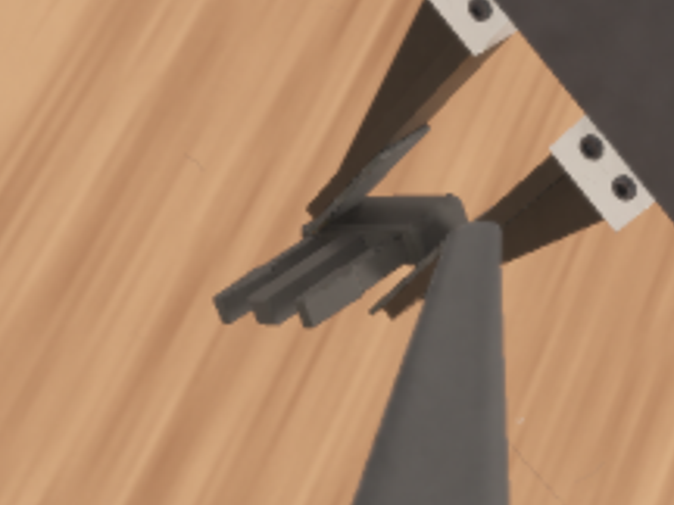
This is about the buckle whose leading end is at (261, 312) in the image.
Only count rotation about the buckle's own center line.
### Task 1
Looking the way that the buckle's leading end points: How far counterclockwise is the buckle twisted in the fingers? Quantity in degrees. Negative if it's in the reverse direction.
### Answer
29
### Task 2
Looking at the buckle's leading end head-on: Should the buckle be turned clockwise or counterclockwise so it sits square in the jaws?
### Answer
counterclockwise
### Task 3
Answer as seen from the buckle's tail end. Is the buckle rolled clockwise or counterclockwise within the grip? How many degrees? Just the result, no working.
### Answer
counterclockwise, 29 degrees
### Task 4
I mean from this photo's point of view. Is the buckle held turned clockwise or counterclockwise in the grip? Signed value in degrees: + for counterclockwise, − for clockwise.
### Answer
-29
